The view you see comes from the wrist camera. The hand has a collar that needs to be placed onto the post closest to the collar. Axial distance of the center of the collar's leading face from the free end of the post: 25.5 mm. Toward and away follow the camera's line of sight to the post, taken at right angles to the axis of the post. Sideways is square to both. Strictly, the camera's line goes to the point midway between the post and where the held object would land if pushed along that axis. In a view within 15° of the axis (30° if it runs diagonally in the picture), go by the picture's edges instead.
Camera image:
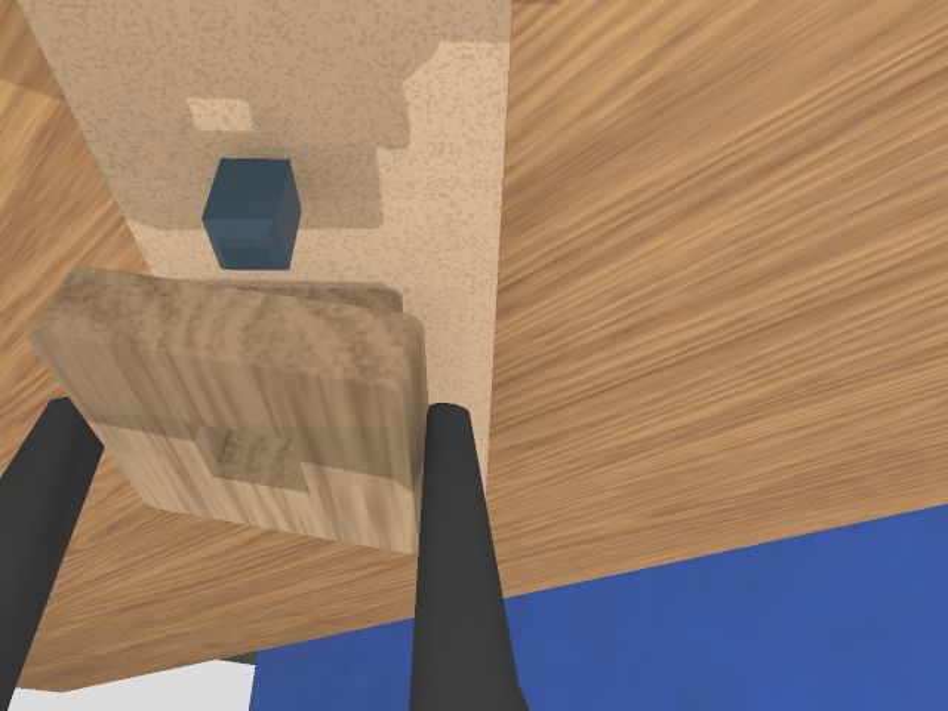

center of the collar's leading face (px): [277, 393]
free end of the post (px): [244, 254]
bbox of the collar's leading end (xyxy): [68, 261, 434, 492]
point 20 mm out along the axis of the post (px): [217, 358]
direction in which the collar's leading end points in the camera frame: [0.18, -0.78, 0.60]
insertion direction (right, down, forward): [0.01, -0.81, 0.59]
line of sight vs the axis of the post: 49 degrees
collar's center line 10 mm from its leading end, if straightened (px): [264, 458]
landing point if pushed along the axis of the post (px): [304, 257]
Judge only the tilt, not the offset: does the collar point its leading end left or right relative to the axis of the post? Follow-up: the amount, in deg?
9 degrees right
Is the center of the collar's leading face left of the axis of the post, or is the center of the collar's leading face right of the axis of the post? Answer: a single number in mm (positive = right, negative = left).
9
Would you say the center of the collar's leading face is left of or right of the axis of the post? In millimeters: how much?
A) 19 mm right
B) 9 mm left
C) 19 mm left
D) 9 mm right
D
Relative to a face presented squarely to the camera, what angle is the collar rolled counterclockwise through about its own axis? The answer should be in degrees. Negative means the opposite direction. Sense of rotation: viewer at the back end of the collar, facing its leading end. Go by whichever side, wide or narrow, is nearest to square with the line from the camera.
23
